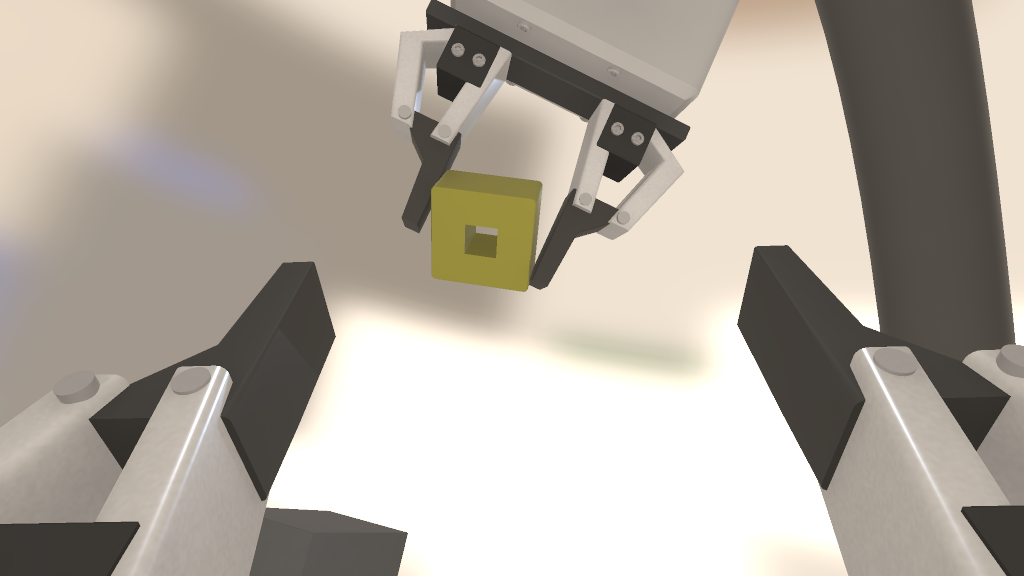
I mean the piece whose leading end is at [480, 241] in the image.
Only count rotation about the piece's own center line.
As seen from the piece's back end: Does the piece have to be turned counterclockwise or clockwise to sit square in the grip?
Counterclockwise
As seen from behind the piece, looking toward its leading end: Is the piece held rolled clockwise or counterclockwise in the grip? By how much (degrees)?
Clockwise, 20°
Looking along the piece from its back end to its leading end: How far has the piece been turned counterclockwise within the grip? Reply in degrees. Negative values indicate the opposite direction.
-20
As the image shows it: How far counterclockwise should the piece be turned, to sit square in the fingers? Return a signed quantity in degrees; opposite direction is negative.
-20
